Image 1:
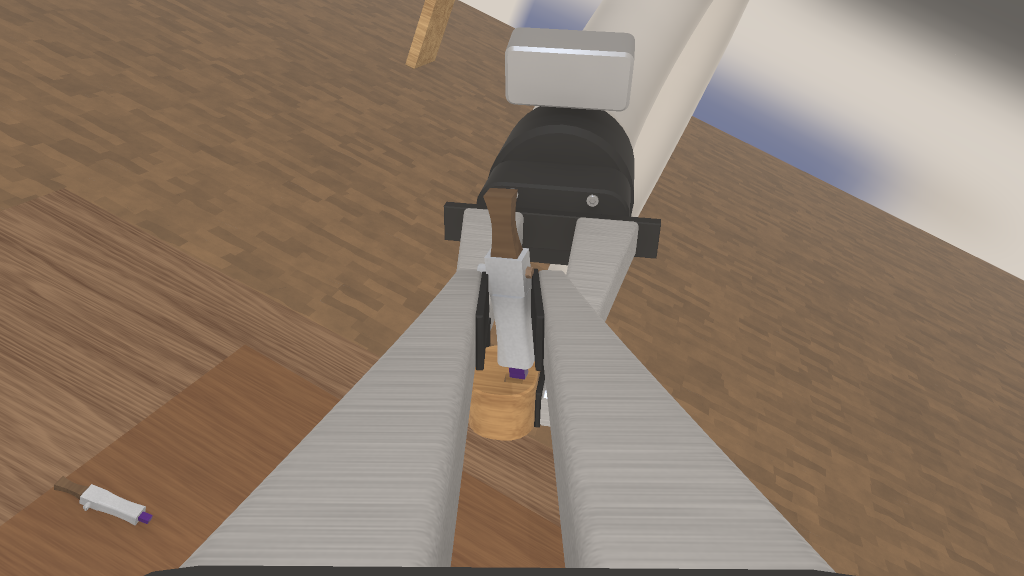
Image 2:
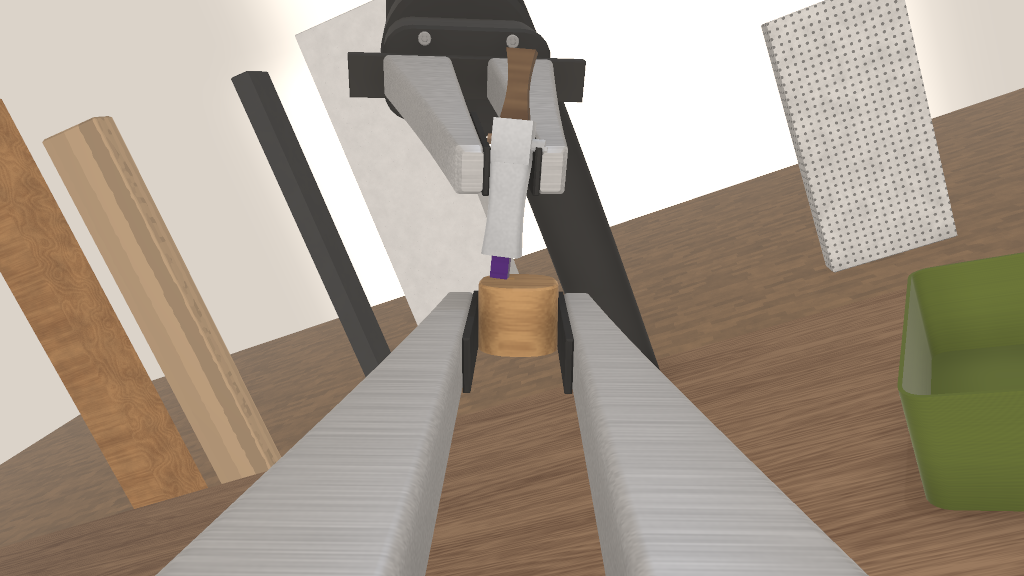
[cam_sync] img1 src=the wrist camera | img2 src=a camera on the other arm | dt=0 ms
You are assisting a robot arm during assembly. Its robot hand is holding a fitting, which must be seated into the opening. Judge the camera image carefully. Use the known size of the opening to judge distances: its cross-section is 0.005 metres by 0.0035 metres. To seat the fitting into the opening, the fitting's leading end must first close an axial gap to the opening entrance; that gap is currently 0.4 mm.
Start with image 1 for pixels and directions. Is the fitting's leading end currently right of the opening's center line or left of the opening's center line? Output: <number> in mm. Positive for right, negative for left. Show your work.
Tip at (519, 375), opening at (514, 378)
Gap along the axis ≈ 0.4 mm
Pushed straight in, it lands at (519, 376)
Its miss has a component of 5.1 px right
Scale that way ≈ 3.71 px/mm
Offset = 5.1 / 3.71 = 1.4 mm
Answer: 1.4
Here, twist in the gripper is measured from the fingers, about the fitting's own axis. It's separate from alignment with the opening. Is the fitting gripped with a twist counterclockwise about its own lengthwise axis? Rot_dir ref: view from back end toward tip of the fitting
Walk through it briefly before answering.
Across its tip, its midline runs from (511, 374) to (526, 376)
Square in the fingers, that would run from (511, 375) to (527, 374)
So it's rolled about 18° clockwise
Answer: no
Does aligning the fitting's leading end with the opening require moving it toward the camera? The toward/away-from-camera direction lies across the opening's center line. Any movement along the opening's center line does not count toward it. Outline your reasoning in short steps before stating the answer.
Image 1: tip at (519, 375), opening at (514, 378)
Image 2: tip at (499, 277), opening at (504, 278)
Let g be the gap along the axis, d the offset away from image 1's camera, and s the offset to the right in image 1
s ≈ 1.4 mm
In image 1 it looks 0.9 mm out along the axis: 0.76 g + 0.65 d = 0.9
In image 2 it looks 0.2 mm out along the axis: 0.99 g - 0.16 d - 0.02 s = 0.2
Solving: g = 0.4 mm, d = 0.9 mm
Answer: yes
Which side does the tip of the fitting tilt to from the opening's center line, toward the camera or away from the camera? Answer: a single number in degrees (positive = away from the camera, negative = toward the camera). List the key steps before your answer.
If it were straight, the fitting would be seen about 49° from end-on
It's seen about 51° from end-on
Its back end leans 51 - 49 = 2° away from the camera, so its tip points toward the camera
Answer: -2
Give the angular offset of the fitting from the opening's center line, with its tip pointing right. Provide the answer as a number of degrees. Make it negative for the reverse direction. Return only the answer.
5
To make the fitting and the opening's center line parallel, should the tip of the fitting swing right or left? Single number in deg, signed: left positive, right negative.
5
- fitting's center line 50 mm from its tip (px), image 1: (502, 208)
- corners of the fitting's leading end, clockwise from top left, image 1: (513, 370), (528, 372), (525, 379), (509, 377)
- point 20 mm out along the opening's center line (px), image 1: (514, 318)
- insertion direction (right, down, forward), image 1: [-0.01, 0.83, 0.55]
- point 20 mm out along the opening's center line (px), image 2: (504, 197)
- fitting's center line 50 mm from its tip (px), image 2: (520, 67)
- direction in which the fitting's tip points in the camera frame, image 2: [-0.10, 0.98, 0.18]
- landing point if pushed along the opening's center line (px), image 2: (499, 279)
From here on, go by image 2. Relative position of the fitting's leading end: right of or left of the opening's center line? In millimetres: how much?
left, 1.2 mm
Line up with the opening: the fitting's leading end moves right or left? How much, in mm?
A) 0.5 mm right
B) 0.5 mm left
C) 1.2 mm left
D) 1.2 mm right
D
